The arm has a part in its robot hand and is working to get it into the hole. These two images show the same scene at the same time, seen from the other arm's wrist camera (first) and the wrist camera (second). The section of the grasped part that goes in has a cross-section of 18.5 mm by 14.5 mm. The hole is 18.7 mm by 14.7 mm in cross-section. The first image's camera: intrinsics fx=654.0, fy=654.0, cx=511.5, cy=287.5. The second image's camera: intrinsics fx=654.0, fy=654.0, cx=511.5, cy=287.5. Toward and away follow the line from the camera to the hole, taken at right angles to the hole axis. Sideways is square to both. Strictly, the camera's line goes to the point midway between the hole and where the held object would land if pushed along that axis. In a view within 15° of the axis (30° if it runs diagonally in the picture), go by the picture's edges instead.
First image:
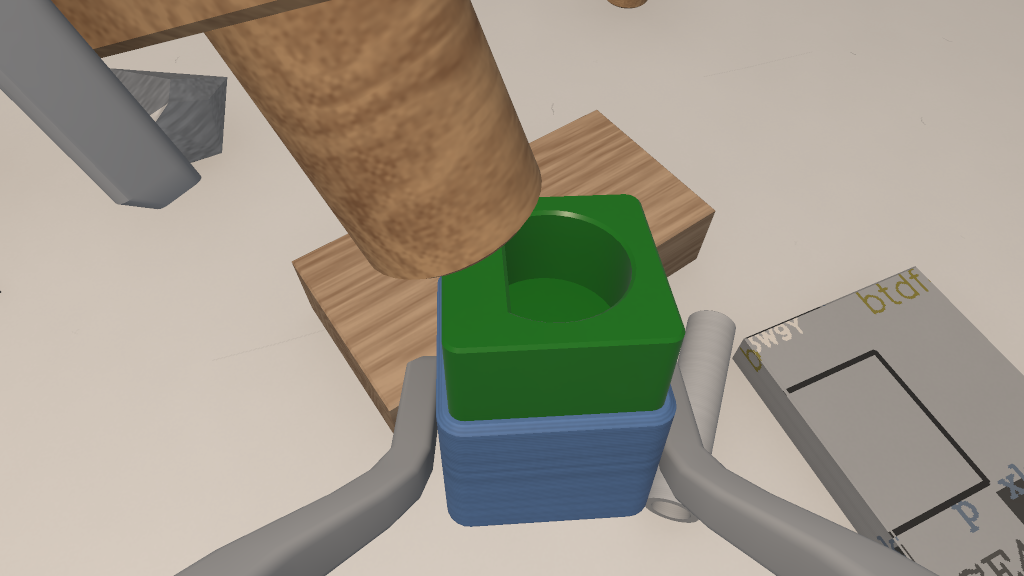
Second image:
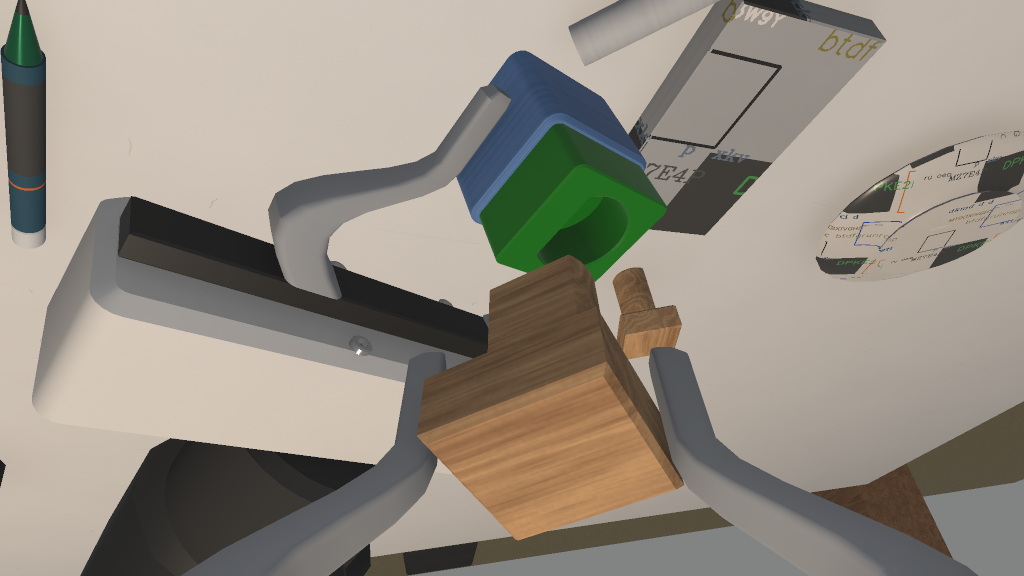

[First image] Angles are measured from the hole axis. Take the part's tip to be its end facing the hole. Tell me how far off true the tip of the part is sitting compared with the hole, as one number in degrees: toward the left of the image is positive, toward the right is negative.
-21°

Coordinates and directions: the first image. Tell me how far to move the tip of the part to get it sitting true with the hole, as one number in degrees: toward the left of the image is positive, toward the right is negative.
21°

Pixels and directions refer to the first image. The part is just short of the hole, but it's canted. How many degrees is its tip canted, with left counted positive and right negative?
-21°

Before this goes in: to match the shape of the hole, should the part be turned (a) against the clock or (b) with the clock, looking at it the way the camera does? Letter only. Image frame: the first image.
a

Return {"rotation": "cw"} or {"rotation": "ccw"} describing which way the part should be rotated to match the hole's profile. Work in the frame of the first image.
{"rotation": "ccw"}

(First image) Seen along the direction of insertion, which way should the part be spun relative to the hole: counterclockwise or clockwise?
It should be spun counterclockwise.

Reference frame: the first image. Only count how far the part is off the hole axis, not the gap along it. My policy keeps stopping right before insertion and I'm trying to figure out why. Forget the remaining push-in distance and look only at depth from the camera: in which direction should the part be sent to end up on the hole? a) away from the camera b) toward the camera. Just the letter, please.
a

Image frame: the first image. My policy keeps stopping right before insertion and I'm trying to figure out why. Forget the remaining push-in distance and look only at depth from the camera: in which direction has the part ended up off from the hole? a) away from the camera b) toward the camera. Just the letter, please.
b

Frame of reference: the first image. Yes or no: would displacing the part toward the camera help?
No

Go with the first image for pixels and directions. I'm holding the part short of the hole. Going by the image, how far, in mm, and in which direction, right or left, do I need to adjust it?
11 mm, right

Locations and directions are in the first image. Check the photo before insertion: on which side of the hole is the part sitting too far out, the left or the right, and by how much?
The left, 11 mm
